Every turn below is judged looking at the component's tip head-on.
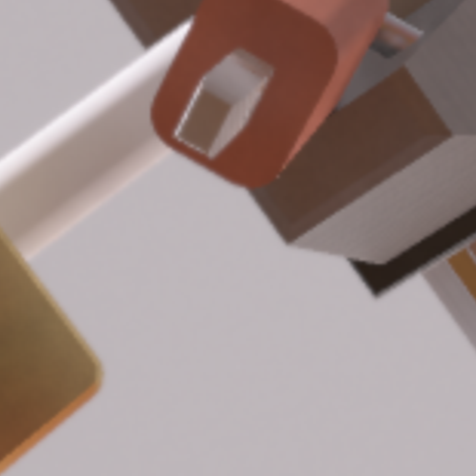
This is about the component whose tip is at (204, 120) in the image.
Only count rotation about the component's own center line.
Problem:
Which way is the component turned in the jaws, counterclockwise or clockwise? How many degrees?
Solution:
counterclockwise, 26°
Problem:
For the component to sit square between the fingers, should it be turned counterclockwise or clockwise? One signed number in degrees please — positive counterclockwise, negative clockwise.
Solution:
-26
